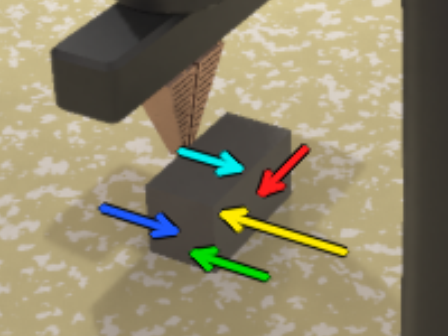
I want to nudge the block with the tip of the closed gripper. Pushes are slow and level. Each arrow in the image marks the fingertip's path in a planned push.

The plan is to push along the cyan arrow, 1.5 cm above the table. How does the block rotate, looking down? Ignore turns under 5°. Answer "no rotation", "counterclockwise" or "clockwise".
clockwise

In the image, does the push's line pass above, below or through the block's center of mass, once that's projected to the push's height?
Above it

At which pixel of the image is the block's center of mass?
(221, 190)

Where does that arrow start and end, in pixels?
From (181, 151) to (238, 168)
